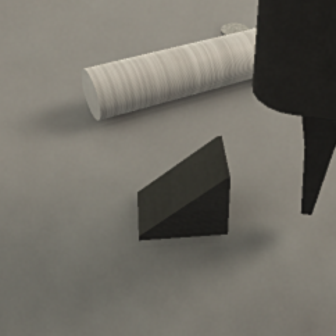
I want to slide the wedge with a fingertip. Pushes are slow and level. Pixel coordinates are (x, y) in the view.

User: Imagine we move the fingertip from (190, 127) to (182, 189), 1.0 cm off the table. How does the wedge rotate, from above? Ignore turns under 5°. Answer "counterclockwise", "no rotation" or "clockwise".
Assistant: counterclockwise
